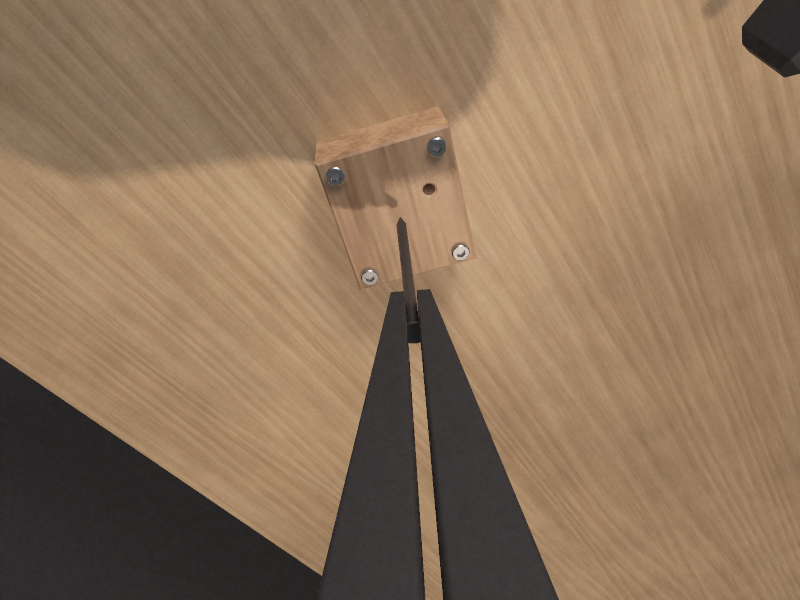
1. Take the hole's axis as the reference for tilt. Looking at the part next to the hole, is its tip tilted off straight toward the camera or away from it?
Its tip is tilted off toward the camera.
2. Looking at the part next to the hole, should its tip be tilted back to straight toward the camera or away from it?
Its tip should be tilted back away from the camera.
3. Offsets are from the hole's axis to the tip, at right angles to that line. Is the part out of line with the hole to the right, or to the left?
left
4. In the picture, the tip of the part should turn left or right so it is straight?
left
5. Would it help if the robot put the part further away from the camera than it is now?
No
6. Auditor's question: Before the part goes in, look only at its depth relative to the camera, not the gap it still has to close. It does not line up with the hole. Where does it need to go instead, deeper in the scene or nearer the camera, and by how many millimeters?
Nearer the camera, 3.7 mm
